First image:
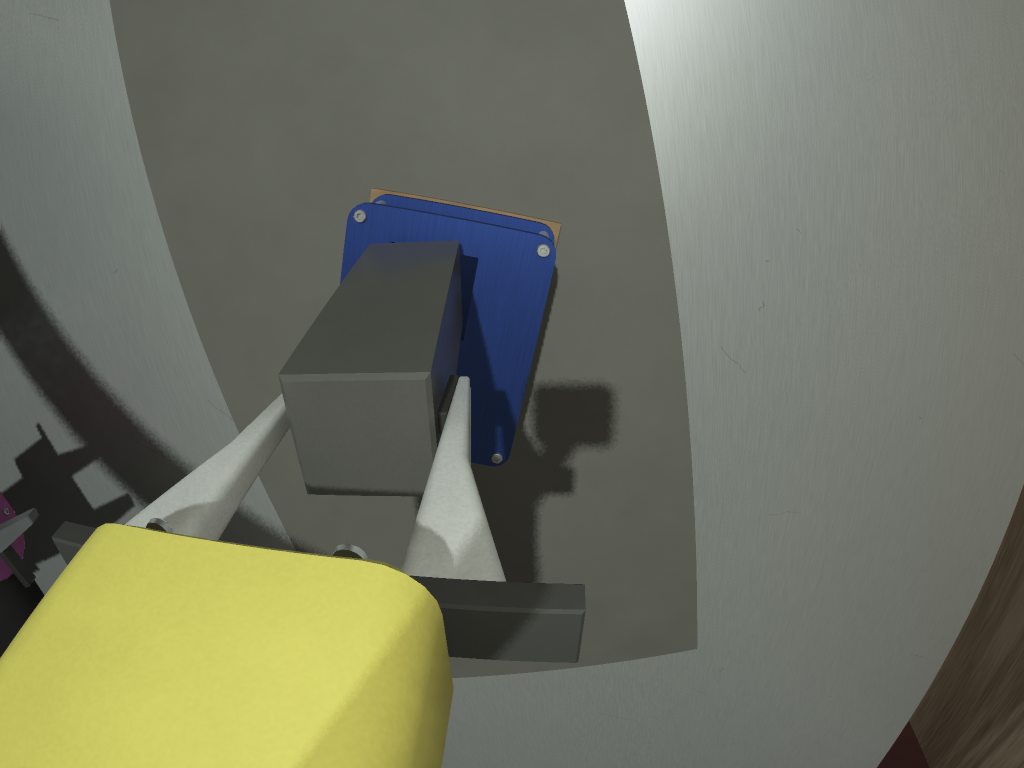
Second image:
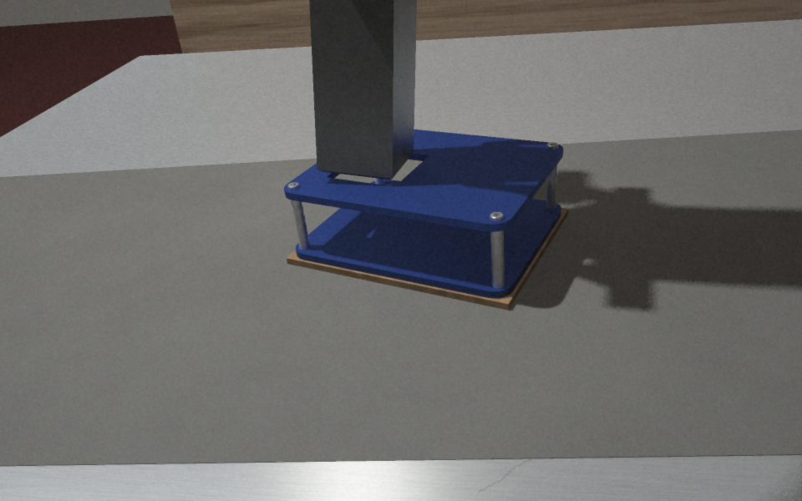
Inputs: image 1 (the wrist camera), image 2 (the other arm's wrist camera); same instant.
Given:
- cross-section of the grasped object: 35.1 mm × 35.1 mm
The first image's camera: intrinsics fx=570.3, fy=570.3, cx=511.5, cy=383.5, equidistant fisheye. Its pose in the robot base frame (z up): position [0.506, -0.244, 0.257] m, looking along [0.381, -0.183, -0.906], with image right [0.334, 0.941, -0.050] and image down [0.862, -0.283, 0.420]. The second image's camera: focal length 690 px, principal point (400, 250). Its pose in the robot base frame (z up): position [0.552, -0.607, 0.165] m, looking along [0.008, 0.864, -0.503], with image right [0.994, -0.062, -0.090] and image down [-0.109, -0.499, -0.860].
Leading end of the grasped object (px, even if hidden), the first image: (417, 283)
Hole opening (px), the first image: (427, 291)
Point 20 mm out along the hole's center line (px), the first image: (417, 306)
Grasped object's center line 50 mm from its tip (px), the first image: (397, 336)
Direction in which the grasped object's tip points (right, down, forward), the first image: [-0.03, -0.50, 0.87]
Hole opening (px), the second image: (378, 166)
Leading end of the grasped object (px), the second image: (366, 163)
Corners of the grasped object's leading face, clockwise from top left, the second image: (320, 171), (345, 148), (410, 155), (390, 179)
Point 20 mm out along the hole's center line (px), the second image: (373, 125)
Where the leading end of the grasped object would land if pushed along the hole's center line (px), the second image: (367, 168)
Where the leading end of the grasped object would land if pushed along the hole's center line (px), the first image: (418, 281)
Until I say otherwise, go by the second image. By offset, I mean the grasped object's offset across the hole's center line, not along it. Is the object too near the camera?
Yes
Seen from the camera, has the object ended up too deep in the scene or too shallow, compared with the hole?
Too shallow
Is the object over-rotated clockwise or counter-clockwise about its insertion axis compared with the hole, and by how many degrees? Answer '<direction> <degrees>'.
counter-clockwise 11
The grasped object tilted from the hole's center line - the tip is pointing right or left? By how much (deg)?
Left, 6 deg
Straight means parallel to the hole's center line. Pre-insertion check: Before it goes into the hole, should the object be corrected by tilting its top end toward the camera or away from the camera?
Its top end should be tilted 2° toward the camera.
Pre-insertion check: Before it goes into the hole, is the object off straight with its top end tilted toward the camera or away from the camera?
Its top end is tilted 2° away from the camera.
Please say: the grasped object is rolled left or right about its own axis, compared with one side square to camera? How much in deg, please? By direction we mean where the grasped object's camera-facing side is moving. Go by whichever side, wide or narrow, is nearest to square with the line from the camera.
Left, 19 deg
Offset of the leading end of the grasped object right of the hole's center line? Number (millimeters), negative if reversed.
-5.2
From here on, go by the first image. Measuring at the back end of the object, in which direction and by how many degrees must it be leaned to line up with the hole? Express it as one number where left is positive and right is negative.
+4°
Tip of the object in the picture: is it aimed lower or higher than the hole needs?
higher
